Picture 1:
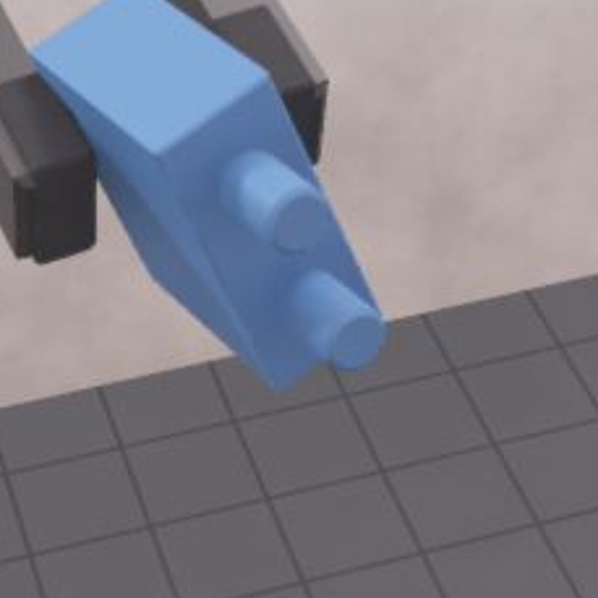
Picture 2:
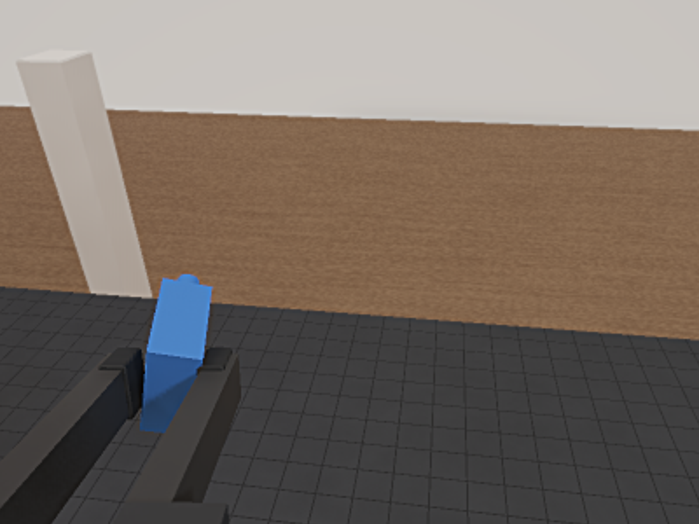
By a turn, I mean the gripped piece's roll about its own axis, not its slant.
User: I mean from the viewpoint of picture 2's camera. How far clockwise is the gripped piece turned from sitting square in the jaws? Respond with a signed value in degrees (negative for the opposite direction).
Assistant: 16.8
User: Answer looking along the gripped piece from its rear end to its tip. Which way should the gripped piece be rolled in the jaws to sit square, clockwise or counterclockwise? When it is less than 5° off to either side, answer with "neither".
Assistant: Counterclockwise
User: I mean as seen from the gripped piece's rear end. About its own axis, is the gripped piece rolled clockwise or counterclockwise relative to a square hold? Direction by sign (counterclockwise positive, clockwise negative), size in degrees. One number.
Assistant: -16.8
